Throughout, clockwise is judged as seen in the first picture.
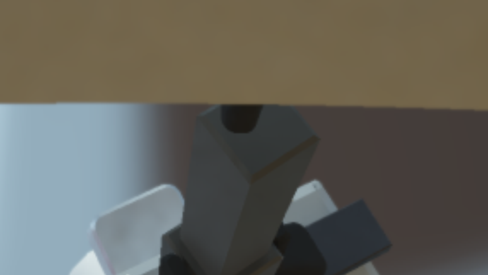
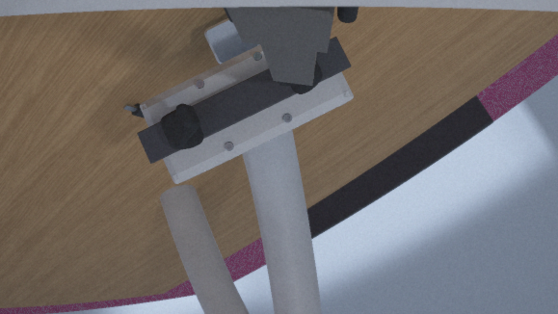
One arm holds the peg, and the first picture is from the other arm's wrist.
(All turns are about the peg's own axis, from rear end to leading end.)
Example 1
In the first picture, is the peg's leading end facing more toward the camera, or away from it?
Toward

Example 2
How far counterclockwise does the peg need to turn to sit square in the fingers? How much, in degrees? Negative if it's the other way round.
-7
